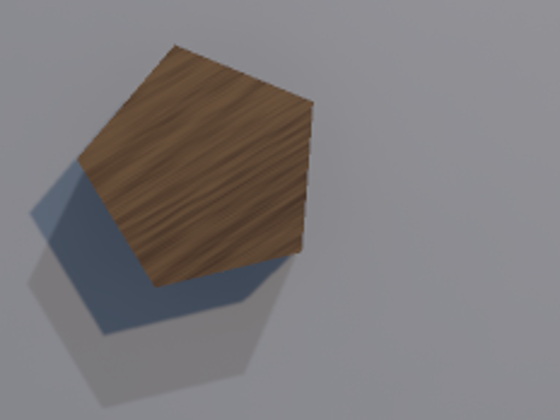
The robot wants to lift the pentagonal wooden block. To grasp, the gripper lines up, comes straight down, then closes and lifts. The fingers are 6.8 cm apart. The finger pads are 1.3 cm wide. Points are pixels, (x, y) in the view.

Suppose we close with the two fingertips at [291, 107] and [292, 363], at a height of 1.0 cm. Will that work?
No
